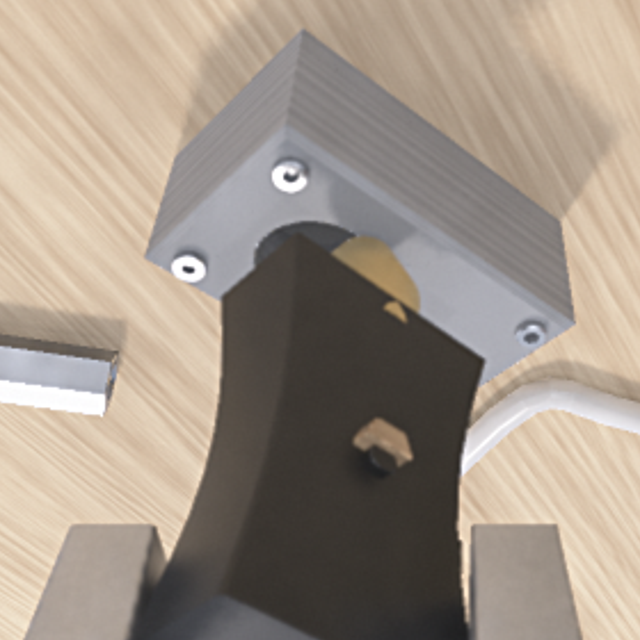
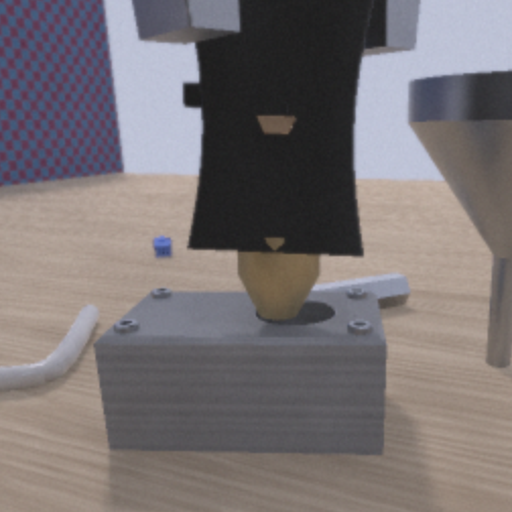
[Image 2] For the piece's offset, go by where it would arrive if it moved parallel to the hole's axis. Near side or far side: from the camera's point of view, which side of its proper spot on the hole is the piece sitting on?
Near side
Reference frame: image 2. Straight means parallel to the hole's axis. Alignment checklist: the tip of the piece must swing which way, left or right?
right
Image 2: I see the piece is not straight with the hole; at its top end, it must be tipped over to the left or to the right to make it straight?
It must be tipped to the left.
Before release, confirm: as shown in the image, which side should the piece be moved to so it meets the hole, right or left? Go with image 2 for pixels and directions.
Right
